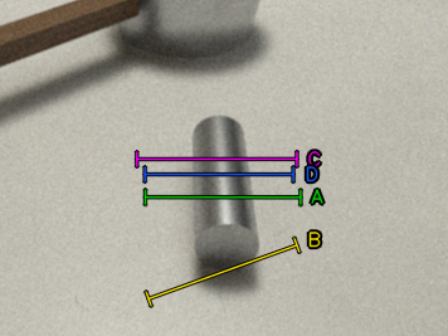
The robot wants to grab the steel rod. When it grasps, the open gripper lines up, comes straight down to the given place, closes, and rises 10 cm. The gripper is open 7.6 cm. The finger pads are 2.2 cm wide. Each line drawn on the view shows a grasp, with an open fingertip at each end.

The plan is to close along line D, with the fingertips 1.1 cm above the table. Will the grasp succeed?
Yes.
